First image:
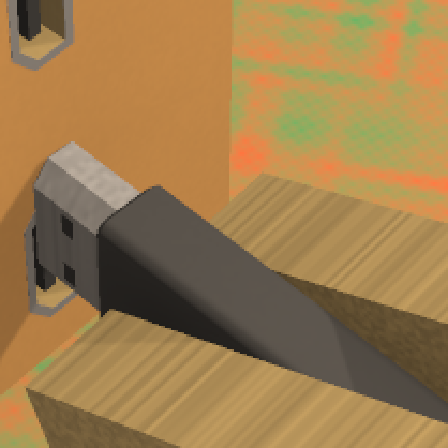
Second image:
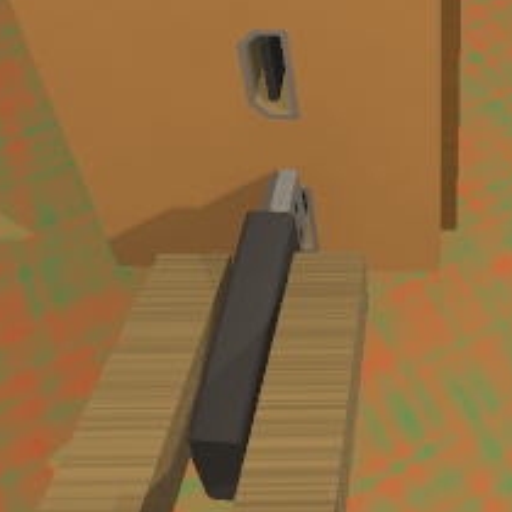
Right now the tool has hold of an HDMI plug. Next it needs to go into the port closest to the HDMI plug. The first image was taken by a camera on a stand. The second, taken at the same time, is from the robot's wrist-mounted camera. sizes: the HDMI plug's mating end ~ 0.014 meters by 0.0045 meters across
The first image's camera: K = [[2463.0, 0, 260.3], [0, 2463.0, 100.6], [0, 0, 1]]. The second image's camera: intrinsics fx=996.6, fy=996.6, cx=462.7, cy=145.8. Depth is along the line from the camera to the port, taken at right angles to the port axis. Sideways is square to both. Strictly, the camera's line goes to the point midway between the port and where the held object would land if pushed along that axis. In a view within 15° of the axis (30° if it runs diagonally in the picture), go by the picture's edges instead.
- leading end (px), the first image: (53,209)
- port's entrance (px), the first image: (54,251)
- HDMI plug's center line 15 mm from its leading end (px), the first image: (178,307)
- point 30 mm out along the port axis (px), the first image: (319,441)
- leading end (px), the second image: (288,198)
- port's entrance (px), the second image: (293,220)
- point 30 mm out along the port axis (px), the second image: (265,391)
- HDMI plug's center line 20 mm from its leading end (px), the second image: (262,307)
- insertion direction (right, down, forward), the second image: [0.01, -0.73, 0.68]
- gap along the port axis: 0 mm
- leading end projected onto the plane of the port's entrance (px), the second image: (288,197)
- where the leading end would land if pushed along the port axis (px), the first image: (51,207)
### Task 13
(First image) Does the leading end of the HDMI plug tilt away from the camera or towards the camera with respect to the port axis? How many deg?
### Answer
away, 1°
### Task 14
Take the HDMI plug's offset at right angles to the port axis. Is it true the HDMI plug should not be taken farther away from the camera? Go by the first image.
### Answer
No
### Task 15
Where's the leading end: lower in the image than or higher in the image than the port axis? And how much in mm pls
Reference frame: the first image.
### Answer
higher, 3 mm
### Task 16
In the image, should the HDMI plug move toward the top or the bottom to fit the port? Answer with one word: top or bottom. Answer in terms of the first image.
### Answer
bottom
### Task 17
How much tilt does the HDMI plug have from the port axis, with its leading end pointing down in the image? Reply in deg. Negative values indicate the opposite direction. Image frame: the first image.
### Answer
-2
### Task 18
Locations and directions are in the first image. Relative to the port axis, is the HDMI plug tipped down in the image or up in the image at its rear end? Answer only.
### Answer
down
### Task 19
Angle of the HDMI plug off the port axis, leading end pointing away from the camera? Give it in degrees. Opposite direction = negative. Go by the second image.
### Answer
-1
